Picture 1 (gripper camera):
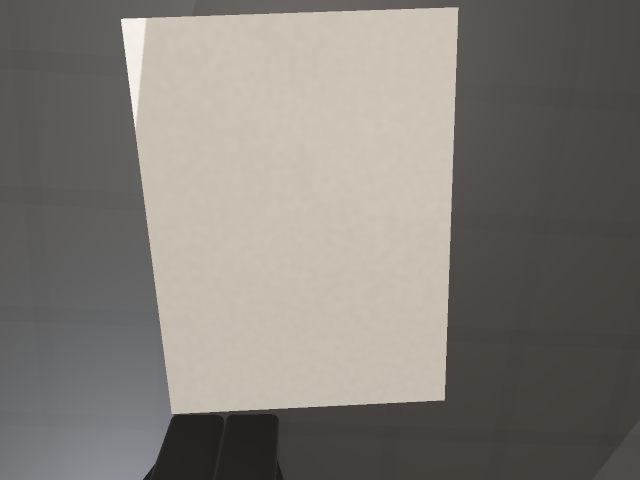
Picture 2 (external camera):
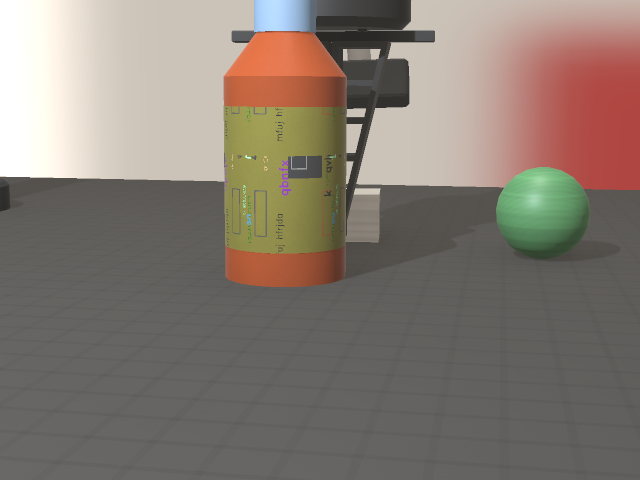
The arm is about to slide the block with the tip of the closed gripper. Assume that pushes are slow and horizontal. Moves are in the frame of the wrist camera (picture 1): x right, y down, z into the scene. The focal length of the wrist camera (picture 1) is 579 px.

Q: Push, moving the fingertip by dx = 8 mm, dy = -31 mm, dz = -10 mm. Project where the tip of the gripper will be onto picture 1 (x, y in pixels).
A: (282, 257)

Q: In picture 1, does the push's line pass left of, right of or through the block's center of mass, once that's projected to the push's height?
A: Through it

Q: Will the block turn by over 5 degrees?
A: No

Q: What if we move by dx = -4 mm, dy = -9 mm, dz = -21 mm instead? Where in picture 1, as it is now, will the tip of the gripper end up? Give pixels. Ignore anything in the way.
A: (156, 466)
